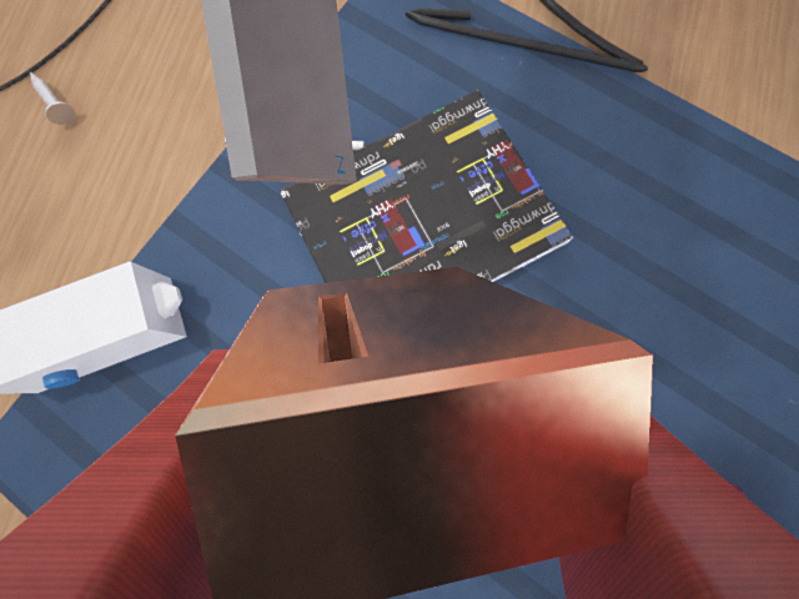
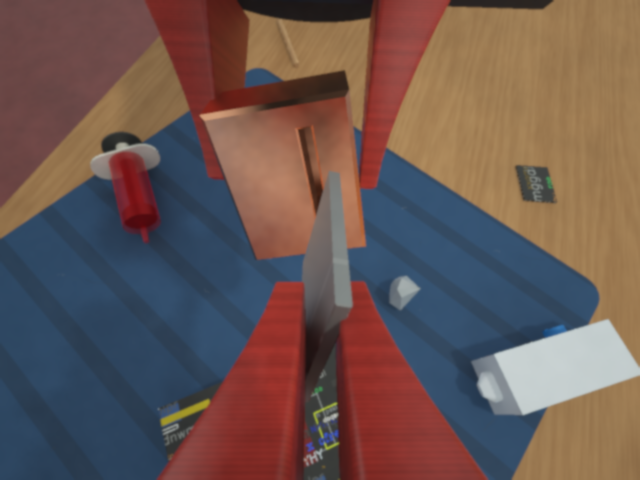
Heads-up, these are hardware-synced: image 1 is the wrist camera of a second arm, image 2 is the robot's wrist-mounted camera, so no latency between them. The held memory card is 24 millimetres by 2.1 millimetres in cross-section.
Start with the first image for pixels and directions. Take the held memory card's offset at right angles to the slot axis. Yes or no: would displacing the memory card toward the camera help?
Yes
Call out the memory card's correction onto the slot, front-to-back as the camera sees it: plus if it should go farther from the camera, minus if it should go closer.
-2 mm
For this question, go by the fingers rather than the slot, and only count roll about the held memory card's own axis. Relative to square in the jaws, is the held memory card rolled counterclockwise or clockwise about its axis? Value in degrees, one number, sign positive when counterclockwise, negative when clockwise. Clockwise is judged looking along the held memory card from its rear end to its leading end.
-14
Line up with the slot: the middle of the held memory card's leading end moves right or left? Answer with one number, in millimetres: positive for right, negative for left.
1
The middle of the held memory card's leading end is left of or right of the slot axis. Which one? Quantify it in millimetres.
Left, 1 mm
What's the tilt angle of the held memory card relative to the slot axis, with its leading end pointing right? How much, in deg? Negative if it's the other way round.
0
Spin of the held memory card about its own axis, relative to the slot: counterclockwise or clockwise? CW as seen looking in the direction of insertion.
Clockwise
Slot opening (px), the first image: (336, 318)
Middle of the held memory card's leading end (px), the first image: (310, 181)
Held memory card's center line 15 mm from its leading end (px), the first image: (288, 15)
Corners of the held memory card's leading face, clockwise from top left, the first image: (232, 180), (257, 177), (356, 182), (341, 184)
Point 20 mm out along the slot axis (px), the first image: (309, 112)
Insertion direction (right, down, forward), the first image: [0.09, 0.97, 0.22]
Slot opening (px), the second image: (314, 179)
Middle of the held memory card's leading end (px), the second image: (319, 221)
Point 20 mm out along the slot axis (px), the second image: (313, 232)
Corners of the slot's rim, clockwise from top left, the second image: (297, 129), (311, 127), (328, 221), (317, 222)
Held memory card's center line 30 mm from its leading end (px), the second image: (319, 348)
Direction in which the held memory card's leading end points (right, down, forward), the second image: [0.00, -0.64, 0.77]
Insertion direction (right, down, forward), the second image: [0.00, -0.64, 0.77]
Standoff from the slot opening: 14 mm
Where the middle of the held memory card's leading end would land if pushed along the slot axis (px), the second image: (319, 187)
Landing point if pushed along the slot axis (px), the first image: (328, 314)
